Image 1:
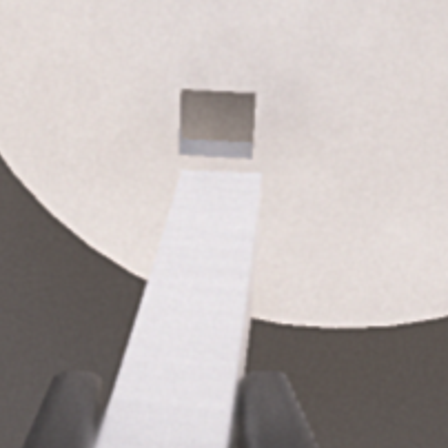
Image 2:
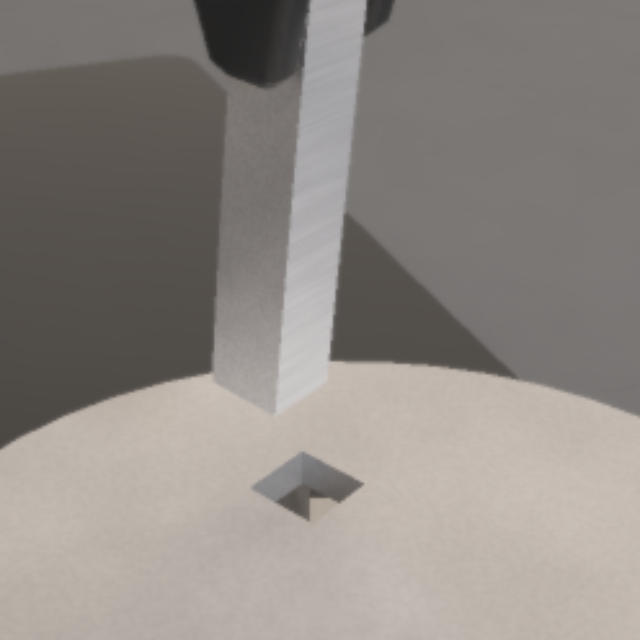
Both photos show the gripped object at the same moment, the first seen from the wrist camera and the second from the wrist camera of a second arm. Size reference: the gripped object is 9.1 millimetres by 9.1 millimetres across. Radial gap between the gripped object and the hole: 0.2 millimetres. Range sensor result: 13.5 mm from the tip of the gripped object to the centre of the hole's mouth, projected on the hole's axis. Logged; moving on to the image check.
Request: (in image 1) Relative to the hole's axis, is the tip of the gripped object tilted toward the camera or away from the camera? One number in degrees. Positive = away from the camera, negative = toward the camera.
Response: +3

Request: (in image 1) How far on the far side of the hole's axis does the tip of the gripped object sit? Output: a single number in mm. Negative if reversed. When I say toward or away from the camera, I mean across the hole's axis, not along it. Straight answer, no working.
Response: +4.4

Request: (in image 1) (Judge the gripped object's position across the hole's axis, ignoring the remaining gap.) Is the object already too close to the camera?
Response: No

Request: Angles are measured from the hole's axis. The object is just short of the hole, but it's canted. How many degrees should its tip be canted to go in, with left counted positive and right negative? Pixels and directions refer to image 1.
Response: +2°
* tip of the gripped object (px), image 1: [220, 206]
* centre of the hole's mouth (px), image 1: [216, 124]
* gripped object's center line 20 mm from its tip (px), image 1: [203, 292]
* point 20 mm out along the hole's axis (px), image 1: [205, 198]
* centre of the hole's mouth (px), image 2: [307, 486]
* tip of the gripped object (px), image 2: [269, 381]
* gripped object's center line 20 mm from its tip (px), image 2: [281, 225]
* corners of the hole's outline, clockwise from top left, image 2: [249, 487], [302, 450], [365, 483], [312, 523]
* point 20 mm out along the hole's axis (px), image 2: [310, 343]
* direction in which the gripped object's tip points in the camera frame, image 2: [-0.13, 0.92, 0.37]
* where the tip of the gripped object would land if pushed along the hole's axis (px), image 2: [269, 475]
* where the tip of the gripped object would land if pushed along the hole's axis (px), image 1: [227, 156]

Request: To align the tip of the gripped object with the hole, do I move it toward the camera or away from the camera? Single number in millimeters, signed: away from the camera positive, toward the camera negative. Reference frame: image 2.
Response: -1.8
